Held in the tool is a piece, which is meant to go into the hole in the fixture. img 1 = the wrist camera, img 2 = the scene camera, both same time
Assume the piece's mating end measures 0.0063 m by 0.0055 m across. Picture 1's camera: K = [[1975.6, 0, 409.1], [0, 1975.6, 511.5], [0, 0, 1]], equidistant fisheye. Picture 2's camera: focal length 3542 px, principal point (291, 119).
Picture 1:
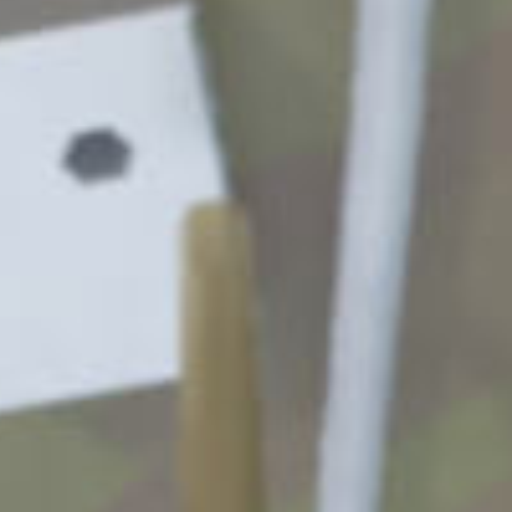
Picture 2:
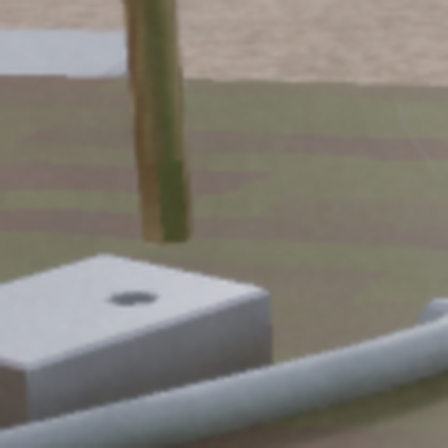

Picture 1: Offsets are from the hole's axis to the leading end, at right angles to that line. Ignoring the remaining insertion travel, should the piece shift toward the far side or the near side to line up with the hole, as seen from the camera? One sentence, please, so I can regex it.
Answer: It should shift toward the near side.

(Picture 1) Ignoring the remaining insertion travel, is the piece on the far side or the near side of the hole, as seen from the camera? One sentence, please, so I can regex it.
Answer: It is on the far side.

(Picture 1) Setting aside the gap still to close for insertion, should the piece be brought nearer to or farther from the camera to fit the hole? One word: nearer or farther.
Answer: nearer

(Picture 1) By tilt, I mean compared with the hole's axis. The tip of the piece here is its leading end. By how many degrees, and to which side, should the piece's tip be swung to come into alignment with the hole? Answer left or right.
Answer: 3 degrees, left

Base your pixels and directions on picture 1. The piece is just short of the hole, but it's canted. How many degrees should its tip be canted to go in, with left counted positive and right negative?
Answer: +3°

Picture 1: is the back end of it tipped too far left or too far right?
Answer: left

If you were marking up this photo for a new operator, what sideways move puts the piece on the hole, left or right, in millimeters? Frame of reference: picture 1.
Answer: Left, 9.4 mm
